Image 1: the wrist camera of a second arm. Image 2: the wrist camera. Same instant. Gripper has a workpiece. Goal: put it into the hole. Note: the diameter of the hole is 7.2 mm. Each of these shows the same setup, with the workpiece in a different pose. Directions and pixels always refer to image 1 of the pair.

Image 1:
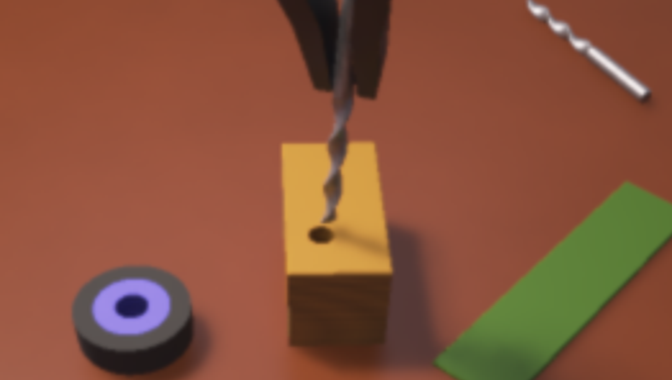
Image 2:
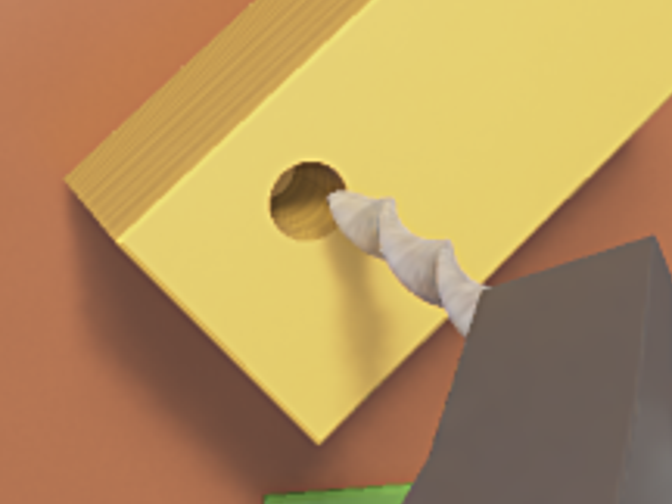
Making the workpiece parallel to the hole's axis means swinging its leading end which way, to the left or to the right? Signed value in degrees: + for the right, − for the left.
4

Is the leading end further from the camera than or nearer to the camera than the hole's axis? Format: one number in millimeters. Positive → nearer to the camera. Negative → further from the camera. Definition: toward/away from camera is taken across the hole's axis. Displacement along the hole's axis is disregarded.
-2.6
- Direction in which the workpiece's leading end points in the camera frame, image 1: [-0.09, 0.61, 0.79]
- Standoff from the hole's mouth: 3.1 mm

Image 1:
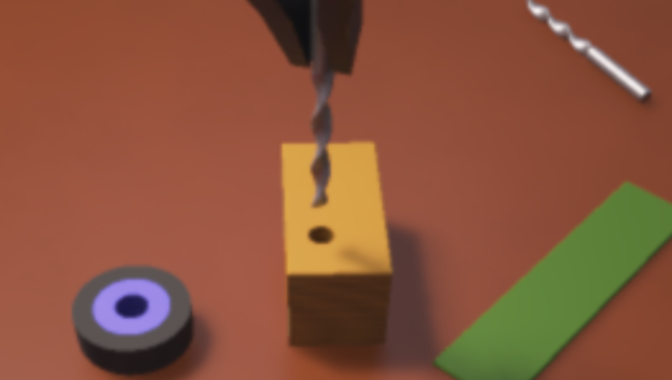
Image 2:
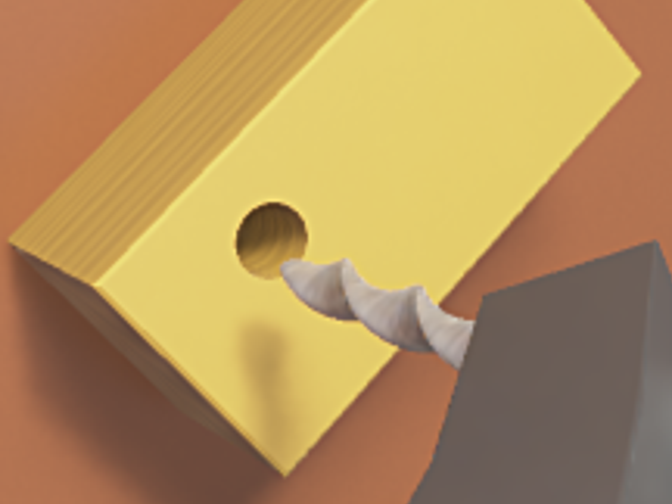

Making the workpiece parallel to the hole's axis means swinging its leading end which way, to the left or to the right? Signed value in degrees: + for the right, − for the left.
0

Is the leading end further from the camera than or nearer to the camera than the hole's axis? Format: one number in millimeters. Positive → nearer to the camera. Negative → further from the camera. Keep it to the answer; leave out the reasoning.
2.3
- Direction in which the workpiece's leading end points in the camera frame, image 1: [-0.03, 0.62, 0.78]
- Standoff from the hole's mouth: 12.4 mm

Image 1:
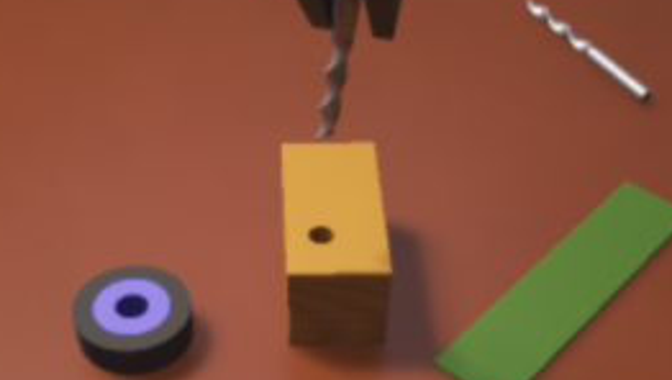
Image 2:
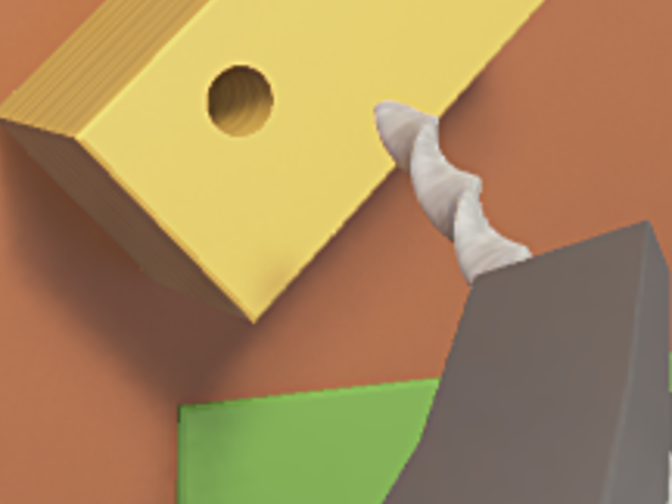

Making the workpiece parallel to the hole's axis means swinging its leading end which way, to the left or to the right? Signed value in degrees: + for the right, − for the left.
4

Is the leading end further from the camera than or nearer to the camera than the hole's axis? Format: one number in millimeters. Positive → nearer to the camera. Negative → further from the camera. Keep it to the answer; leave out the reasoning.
-1.9
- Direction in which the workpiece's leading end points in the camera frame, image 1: [-0.10, 0.30, 0.95]
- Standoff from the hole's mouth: 30.4 mm
